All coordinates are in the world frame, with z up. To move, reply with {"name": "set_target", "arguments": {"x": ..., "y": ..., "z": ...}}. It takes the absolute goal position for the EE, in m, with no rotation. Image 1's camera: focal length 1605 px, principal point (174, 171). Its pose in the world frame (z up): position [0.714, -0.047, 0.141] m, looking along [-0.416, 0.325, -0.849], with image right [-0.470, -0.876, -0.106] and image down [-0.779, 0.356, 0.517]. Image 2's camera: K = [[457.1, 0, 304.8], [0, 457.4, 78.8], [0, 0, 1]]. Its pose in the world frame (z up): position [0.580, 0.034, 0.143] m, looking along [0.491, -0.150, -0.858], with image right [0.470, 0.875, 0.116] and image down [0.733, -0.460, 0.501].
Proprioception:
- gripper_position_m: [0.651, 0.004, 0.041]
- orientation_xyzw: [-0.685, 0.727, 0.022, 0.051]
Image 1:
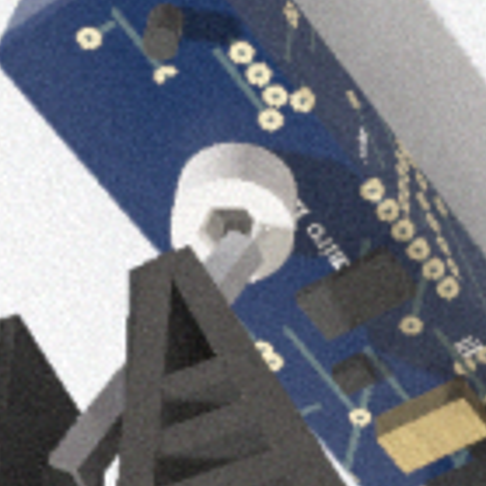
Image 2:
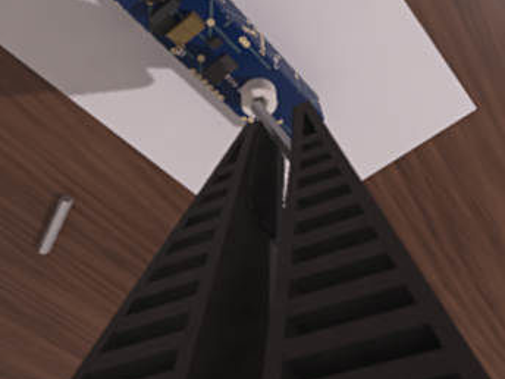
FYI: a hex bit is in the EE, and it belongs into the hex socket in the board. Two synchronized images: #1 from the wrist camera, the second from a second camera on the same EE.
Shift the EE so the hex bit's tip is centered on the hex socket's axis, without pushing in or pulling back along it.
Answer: {"name": "set_target", "arguments": {"x": 0.652, "y": 0.005, "z": 0.041}}
